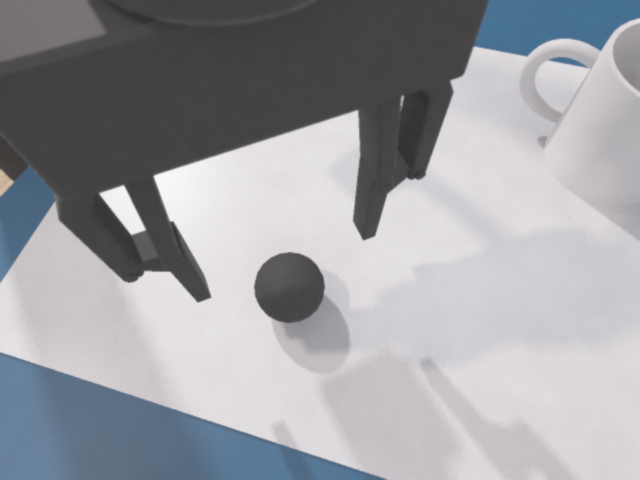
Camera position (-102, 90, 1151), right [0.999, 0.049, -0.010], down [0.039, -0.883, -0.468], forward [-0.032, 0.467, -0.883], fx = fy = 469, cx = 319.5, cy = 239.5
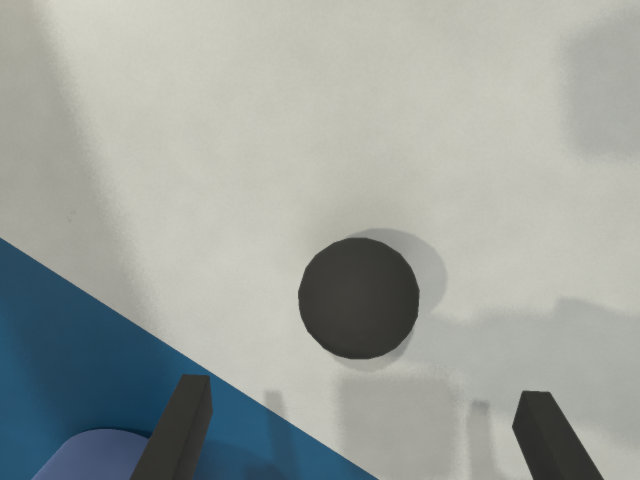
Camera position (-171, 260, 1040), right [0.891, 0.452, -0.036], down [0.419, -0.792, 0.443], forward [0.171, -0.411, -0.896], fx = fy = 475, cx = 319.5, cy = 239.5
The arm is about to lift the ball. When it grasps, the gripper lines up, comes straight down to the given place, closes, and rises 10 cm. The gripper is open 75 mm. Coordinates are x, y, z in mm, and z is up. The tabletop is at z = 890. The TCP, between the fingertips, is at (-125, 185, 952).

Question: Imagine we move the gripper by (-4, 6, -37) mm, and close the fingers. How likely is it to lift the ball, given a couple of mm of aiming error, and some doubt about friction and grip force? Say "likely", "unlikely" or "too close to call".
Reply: too close to call
